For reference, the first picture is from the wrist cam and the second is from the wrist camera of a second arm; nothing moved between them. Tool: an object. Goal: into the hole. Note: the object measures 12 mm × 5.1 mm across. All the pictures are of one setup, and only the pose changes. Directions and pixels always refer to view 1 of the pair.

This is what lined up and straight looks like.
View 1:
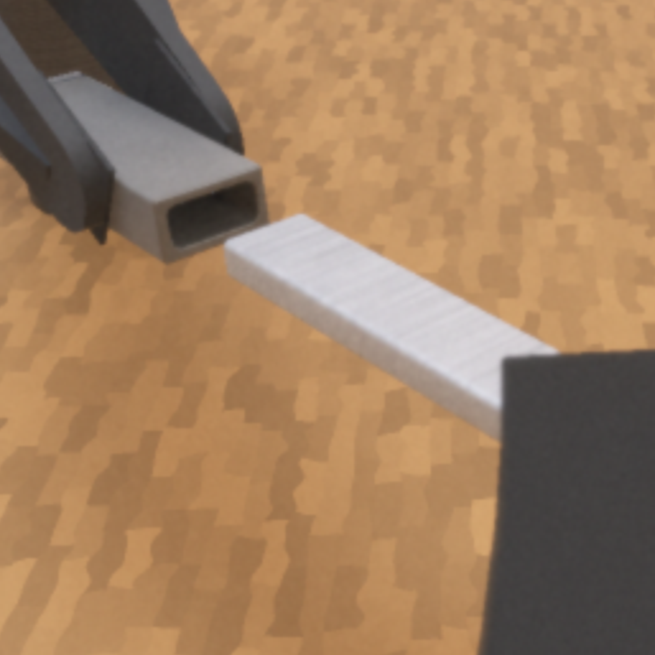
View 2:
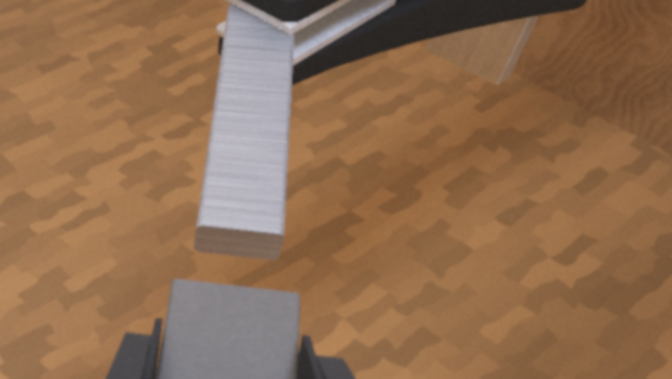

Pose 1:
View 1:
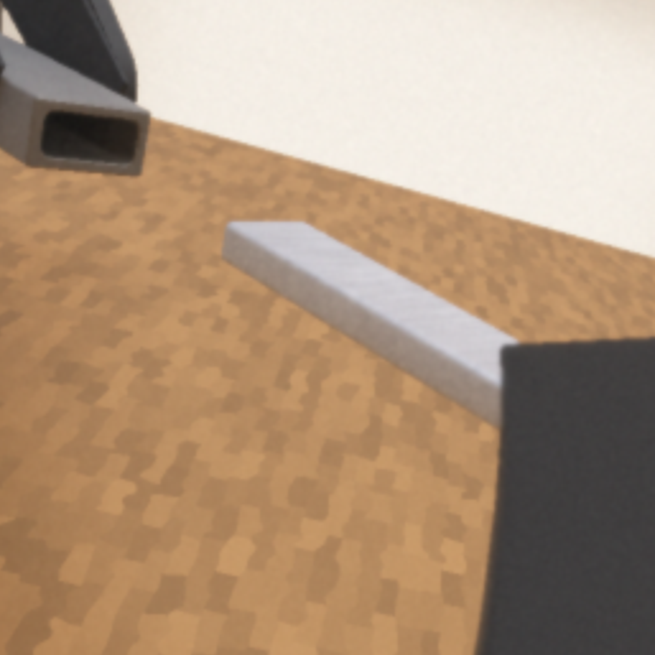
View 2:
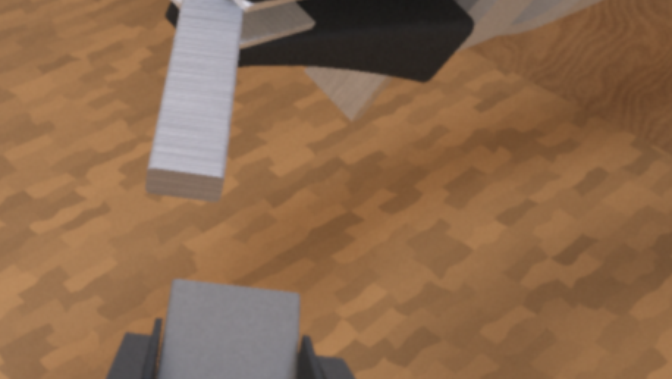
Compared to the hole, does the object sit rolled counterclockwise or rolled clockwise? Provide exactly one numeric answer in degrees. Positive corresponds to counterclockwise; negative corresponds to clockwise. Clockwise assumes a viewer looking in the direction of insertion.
2.7
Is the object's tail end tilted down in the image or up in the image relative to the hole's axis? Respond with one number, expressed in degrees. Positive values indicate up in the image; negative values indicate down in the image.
-0.2
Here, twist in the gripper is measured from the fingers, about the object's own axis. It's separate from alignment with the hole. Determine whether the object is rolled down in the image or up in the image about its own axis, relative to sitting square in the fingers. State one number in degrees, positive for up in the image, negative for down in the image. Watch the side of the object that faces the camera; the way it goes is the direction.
19.1
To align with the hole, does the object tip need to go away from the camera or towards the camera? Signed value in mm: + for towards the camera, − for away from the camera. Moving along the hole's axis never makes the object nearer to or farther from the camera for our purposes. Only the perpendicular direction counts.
9.8
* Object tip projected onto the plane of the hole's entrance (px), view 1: (149, 174)
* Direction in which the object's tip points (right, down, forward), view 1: [-0.72, -0.43, 0.54]

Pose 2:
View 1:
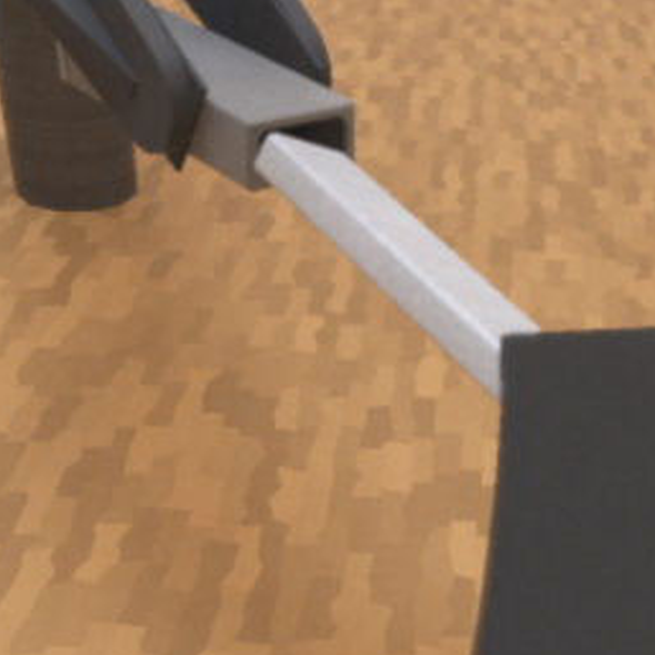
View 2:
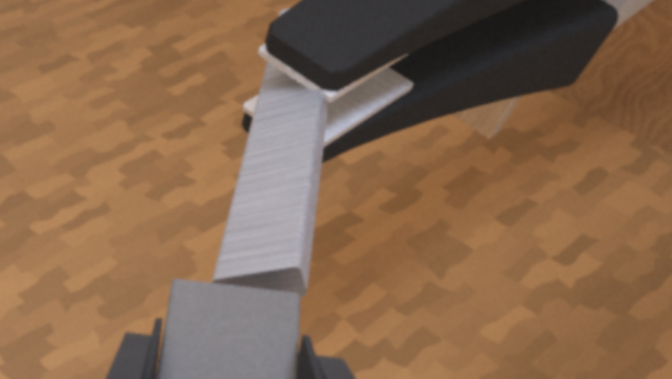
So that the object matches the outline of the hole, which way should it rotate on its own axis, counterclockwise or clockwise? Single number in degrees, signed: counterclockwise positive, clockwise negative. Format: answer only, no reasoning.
23.8
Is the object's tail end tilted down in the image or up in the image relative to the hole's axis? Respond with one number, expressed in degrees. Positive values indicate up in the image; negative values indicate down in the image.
-9.4
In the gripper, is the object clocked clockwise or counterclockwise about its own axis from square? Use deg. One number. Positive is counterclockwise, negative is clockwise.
-29.8
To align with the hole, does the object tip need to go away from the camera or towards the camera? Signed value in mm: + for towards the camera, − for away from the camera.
-2.6
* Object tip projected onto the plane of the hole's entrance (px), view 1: (282, 152)
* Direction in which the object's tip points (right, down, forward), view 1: [-0.62, -0.59, 0.51]
